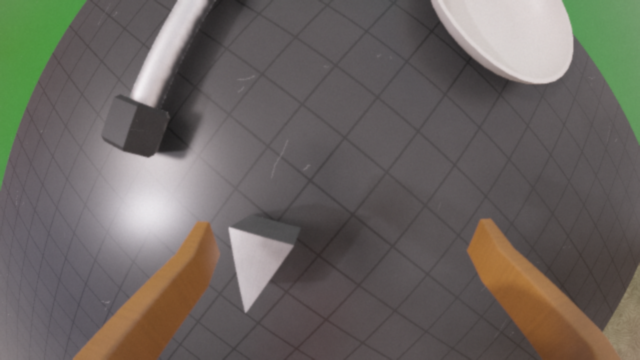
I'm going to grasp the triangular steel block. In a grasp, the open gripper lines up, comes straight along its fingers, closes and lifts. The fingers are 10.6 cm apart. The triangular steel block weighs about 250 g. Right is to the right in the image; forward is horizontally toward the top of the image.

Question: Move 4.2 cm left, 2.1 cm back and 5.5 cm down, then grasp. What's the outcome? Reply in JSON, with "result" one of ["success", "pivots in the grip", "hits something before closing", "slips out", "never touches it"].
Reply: {"result": "success"}

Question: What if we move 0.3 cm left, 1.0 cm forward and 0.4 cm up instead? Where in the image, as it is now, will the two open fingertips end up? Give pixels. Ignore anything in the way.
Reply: (201, 215) and (473, 213)

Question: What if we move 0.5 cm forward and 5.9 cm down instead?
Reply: (251, 208) and (426, 207)
